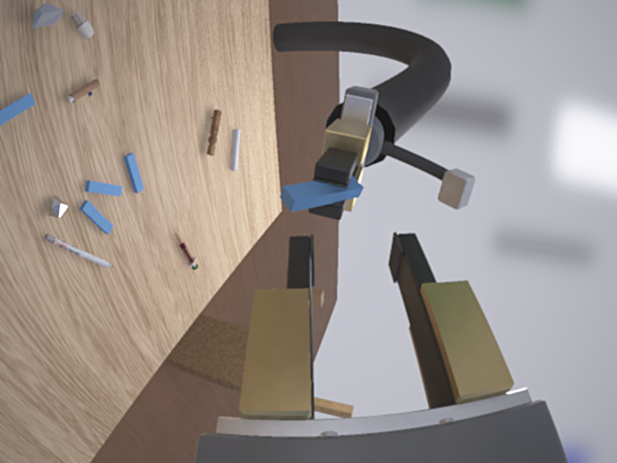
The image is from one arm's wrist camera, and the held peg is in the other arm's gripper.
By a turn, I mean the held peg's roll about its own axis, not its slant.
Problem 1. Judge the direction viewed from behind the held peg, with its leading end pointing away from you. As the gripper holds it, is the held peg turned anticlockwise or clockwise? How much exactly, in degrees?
15.5° anticlockwise

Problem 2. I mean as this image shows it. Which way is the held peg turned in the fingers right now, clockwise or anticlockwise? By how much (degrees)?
15.5° clockwise

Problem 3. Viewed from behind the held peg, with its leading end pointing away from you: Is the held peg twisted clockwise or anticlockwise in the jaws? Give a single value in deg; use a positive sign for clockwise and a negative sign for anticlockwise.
-15.5
